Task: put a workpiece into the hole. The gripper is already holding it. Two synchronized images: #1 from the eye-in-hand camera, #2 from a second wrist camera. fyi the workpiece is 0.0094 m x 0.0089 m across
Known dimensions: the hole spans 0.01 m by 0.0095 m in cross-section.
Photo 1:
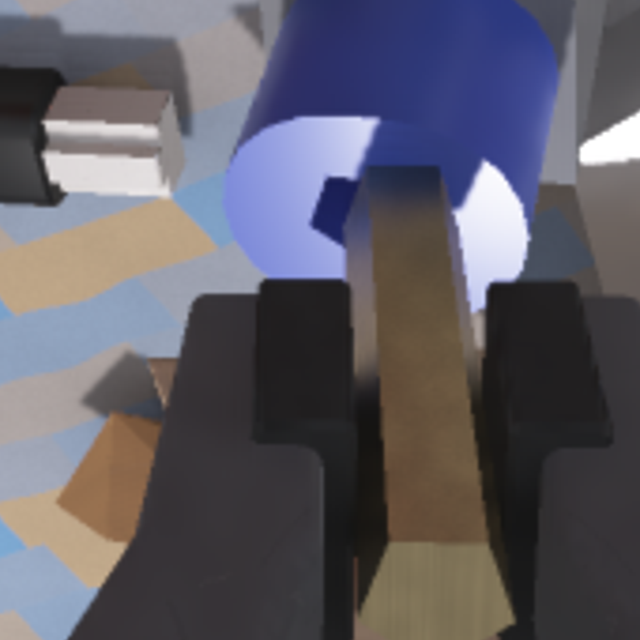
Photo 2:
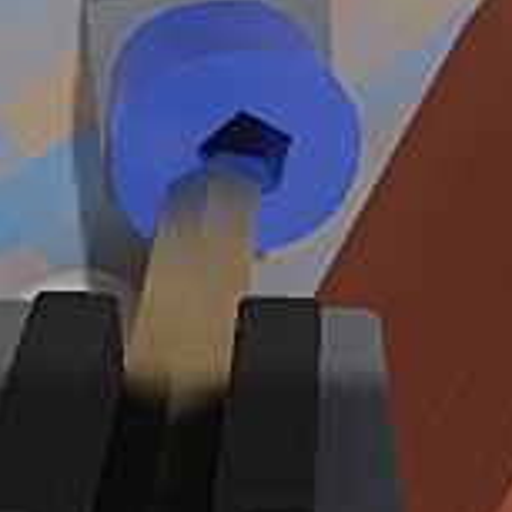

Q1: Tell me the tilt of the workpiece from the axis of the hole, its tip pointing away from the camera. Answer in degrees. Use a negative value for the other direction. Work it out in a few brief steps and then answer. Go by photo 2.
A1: Tip at (215, 197)
30 mm back along its center line: (170, 457)
If it were straight, that would be at (259, 366)
The difference has a component of 69.4 px farther from the camera
At about 11.5 px/mm, that's 69.4 / 11.5 = 6.0 mm
Its rear end leans asin(6.0 / 30) = 12° that way, so its tip points closer to the camera
So: -12
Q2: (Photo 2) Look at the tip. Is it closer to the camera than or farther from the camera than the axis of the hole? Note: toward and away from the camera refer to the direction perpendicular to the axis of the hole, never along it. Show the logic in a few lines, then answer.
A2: Photo 2: tip at (215, 197), hole at (245, 157)
Photo 1: tip at (401, 210), hole at (366, 217)
Let g be the gap along the axis, d the offset away from photo 2's camera, and s the offset to the right in photo 2
s ≈ -4.0 mm
In photo 2 it looks 2.7 mm out along the axis: 0.4 g + 0.91 d + 0.04 s = 2.7
In photo 1 it looks -1.4 mm out along the axis: 0.71 g - 0.63 d + 0.31 s = -1.4
Solving: g = 1.8 mm, d = 2.3 mm
So: Farther
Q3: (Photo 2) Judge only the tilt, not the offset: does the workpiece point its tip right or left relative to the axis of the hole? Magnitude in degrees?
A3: 16° right
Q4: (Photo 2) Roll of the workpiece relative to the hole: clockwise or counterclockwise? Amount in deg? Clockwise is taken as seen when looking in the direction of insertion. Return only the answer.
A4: 3° clockwise
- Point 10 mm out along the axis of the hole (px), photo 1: (340, 305)
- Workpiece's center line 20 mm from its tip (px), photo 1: (413, 345)
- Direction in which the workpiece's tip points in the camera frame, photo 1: [0.00, -0.32, 0.95]
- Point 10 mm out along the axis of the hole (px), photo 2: (259, 198)
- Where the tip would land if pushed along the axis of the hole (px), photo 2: (213, 189)
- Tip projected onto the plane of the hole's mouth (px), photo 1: (405, 195)
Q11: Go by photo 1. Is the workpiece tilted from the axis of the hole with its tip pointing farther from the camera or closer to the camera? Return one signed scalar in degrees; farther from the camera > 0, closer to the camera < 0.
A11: 18
